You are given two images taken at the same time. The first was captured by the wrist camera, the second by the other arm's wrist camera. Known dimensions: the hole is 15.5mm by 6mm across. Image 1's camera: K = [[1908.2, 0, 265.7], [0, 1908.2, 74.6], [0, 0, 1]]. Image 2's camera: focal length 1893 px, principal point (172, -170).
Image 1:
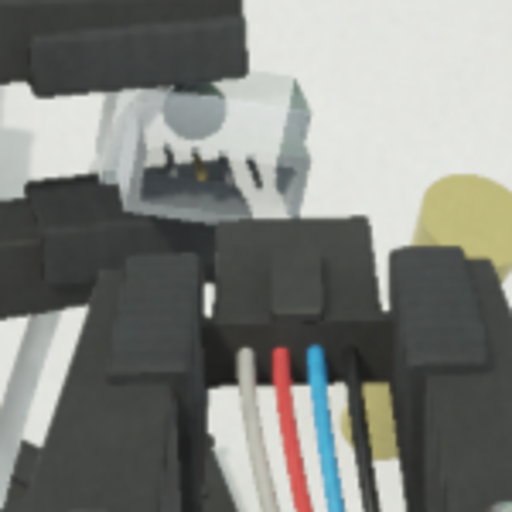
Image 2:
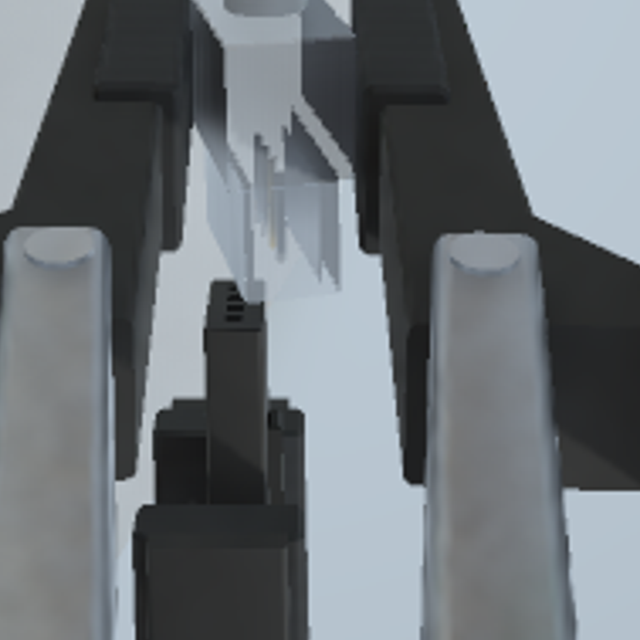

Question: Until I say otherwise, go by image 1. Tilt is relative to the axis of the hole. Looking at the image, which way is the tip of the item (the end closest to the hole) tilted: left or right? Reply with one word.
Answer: right
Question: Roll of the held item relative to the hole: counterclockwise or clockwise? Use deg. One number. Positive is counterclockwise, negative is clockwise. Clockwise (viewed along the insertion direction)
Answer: +13
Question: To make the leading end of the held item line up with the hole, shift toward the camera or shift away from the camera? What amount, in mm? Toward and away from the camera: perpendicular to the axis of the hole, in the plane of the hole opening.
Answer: toward, 5.3 mm
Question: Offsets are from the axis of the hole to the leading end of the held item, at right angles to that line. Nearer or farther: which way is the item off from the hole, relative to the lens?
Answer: Farther
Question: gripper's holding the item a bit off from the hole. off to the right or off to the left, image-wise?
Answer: to the right
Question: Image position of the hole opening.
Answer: (218, 185)
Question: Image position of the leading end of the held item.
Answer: (294, 242)
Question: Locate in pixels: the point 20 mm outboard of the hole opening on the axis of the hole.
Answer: (242, 262)
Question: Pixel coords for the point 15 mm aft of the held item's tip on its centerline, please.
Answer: (296, 306)
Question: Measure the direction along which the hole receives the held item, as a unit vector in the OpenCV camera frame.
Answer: [-0.13, -0.30, 0.94]
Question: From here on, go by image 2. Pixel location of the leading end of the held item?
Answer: (235, 302)
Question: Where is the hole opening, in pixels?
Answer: (270, 255)
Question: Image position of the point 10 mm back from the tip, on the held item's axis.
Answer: (238, 404)
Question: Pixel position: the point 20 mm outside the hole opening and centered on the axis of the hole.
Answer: (275, 454)
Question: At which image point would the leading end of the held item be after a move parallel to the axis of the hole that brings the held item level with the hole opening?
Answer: (233, 226)
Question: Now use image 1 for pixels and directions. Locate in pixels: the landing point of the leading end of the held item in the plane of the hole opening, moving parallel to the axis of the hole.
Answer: (283, 212)
